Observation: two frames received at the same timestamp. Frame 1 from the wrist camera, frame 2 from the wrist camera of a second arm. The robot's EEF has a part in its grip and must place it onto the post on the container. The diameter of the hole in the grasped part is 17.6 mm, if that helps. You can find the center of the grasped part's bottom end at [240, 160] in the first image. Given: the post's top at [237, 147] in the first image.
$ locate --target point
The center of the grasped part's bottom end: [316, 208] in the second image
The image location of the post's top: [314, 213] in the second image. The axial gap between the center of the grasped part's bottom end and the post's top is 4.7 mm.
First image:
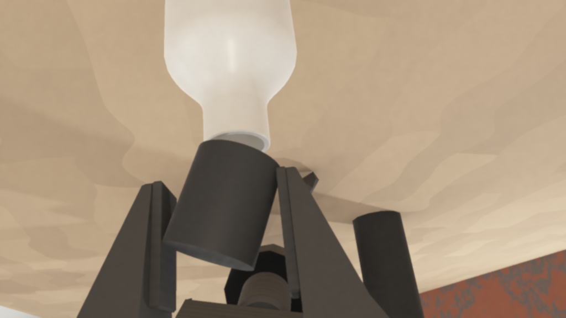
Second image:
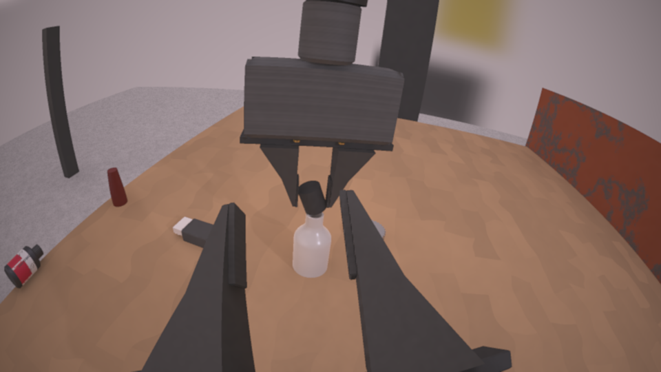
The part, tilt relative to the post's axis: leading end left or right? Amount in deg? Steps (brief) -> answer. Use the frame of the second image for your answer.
Leading end at [316, 208]
20 mm back along its center line: [309, 190]
If it were straight, that would be at [317, 189]
The difference has a component of 8.2 px left
At about 1.16 px/mm, that's 8.2 / 1.16 = 7.1 mm
Its back end leans asin(7.1 / 20) = 21° that way, so its leading end points right
Answer: right, 21°
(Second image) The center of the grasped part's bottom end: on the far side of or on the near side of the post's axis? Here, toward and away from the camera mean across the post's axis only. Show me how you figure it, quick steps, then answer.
The second image: leading end at [316, 208], post at [314, 213]
The first image: leading end at [240, 160], post at [237, 147]
Let g be the gap along the axis, d the offset away from the second image's camera, and s the offset to the right in the second image
s ≈ 0.5 mm
In the second image it looks 5.1 mm out along the axis: 0.82 g + 0.57 d = 5.1
In the first image it looks 3.1 mm out along the axis: 0.89 g - 0.46 d + 0.01 s = 3.1
Solving: g = 4.6 mm, d = 2.3 mm
Answer: far side
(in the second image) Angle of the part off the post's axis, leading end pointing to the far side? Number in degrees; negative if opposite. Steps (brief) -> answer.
Leading end at [316, 208]
20 mm back along its center line: [309, 190]
If it were straight, that would be at [317, 189]
The difference has a component of 0.7 px to the near side
At about 0.58 px/mm, that's 0.7 / 0.58 = 1.2 mm
Its back end leans asin(1.2 / 20) = 3° that way, so its leading end points to the far side
Answer: 3
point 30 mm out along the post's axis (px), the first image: [245, 270]
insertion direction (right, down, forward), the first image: [-0.10, -0.90, 0.42]
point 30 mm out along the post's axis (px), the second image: [317, 184]
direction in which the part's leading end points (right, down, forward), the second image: [0.25, 0.82, 0.52]
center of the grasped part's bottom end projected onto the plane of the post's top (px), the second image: [315, 212]
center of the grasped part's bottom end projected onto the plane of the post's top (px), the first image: [239, 142]
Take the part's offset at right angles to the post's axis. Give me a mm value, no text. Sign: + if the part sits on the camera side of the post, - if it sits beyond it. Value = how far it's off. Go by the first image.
2.2
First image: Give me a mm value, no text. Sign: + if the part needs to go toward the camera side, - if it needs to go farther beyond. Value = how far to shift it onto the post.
-2.2
